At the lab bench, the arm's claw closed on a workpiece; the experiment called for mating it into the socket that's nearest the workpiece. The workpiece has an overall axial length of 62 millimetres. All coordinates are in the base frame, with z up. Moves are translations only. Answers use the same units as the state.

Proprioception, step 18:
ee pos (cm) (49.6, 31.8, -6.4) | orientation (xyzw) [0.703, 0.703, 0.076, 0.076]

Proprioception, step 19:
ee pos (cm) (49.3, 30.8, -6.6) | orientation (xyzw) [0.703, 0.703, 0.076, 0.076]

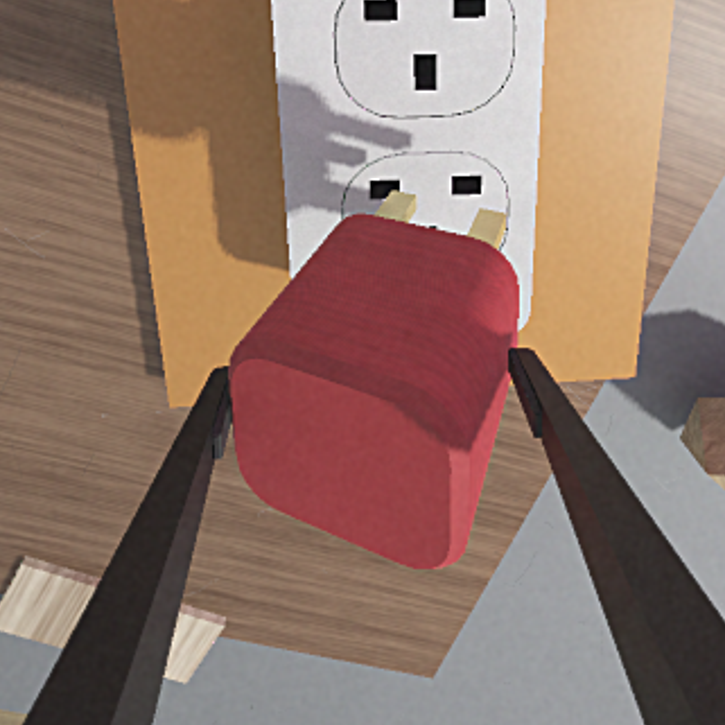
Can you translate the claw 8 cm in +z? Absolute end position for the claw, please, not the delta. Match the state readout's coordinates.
(49.3, 30.8, 1.4)
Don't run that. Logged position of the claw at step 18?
(49.6, 31.8, -6.4)
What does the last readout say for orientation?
[0.703, 0.703, 0.076, 0.076]
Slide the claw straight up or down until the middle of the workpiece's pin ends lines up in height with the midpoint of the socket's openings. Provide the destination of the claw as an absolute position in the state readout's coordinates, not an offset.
(49.3, 30.8, -8.3)
